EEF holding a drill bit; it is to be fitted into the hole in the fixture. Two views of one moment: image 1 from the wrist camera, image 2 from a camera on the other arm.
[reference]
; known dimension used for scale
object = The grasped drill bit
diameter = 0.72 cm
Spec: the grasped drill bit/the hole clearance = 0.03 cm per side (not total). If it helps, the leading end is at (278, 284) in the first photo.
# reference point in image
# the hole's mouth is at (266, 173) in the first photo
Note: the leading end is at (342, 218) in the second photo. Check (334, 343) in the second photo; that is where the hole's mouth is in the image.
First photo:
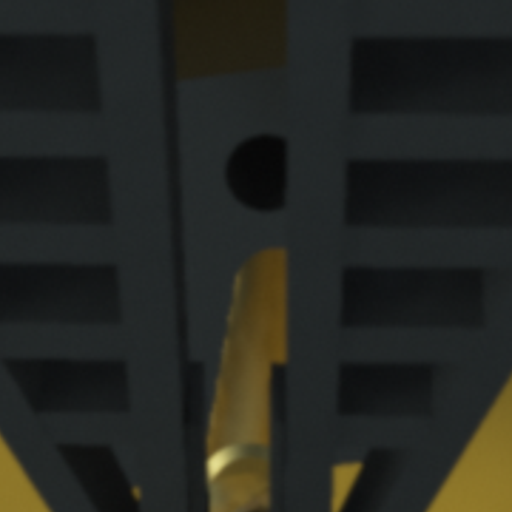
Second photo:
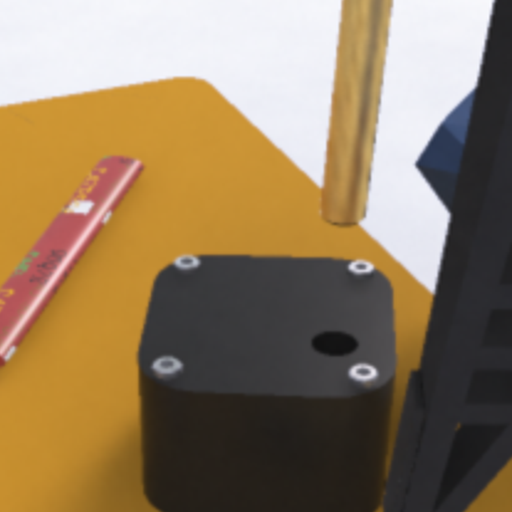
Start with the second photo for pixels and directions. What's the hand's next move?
Swing the drill bit's rear end 2.7 degrees left, pivoting on its leading end. Move the drill bit 1 mm to the far side. Then slide it straight in.
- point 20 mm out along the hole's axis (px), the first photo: (261, 266)
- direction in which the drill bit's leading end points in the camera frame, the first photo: [0.08, -0.49, 0.87]
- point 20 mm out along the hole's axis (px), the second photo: (341, 235)
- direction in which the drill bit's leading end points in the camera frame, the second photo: [-0.02, 0.81, 0.58]
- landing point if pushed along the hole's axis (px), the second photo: (333, 348)
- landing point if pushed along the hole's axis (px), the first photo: (282, 172)
